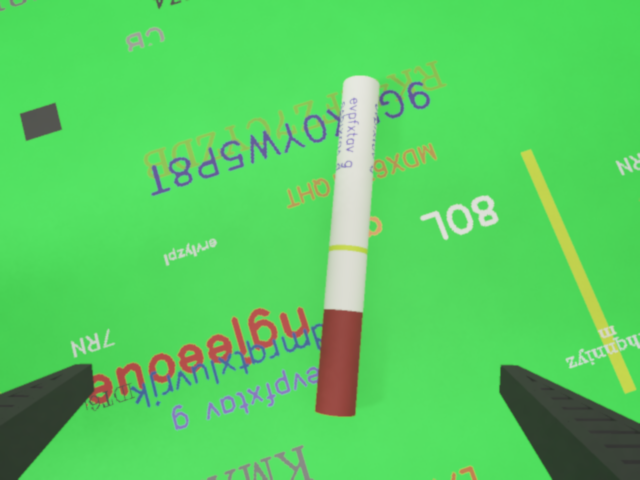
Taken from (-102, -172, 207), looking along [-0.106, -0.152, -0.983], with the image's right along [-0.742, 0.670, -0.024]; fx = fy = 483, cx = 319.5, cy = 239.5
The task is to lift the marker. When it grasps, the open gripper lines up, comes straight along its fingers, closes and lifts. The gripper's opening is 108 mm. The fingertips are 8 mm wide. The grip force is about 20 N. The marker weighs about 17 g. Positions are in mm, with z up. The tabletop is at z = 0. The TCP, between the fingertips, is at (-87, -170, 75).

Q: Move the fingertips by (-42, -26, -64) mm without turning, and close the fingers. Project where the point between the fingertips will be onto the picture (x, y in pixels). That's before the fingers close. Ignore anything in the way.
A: (342, 244)

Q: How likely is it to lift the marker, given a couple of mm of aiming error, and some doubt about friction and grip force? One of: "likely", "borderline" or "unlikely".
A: borderline
